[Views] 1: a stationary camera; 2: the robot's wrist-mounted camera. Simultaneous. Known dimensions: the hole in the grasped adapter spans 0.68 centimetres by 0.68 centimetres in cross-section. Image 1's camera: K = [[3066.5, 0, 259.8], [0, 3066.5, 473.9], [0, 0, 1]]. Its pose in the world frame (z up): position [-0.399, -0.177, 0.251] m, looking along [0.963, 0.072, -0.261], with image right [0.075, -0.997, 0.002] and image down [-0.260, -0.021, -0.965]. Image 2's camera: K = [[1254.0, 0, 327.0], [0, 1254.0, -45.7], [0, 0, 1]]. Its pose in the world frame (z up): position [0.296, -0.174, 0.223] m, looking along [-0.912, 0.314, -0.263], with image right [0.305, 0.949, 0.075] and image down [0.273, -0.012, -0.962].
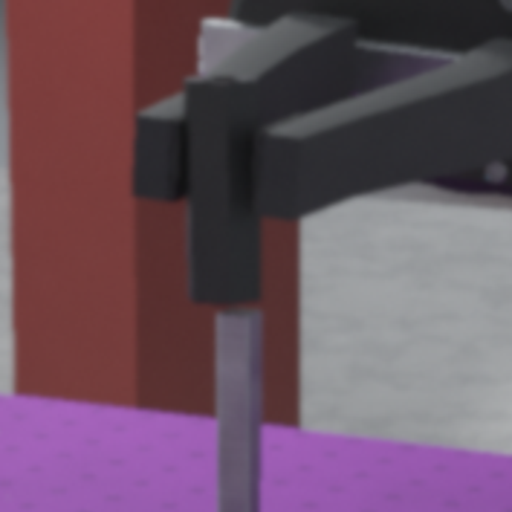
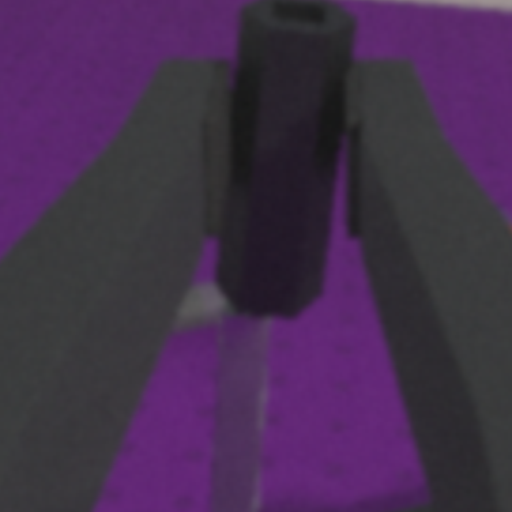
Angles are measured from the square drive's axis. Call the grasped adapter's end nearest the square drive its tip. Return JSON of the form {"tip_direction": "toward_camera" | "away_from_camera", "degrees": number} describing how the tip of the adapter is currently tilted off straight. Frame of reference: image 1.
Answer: {"tip_direction": "toward_camera", "degrees": 3.2}

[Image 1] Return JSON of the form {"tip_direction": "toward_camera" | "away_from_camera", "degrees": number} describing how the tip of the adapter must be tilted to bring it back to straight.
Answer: {"tip_direction": "away_from_camera", "degrees": 3.2}

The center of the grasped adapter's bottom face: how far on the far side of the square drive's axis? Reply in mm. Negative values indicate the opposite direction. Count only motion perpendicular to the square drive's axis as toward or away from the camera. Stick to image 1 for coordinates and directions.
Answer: 1

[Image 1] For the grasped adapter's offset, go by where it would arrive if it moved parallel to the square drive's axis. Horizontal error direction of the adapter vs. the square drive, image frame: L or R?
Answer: L

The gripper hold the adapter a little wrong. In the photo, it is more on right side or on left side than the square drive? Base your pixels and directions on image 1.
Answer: Left side

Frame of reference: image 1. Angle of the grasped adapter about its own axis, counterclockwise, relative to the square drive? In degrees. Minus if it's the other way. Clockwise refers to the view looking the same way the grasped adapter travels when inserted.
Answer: 3.4

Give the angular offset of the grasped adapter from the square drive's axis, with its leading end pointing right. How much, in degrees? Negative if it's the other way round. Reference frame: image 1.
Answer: 1.0
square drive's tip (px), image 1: [239, 312]
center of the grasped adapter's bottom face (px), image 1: [225, 299]
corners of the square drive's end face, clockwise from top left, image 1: [215, 313], [231, 307], [262, 310], [247, 317]
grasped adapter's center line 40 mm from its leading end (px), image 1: [221, 80]
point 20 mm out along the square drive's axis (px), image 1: [239, 204]
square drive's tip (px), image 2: [246, 304]
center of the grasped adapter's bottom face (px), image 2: [268, 291]
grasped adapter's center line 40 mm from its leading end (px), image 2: [299, 14]
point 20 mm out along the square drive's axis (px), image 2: [255, 168]
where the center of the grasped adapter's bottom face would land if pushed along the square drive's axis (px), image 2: [267, 305]
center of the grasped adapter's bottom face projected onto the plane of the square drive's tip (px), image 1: [225, 311]
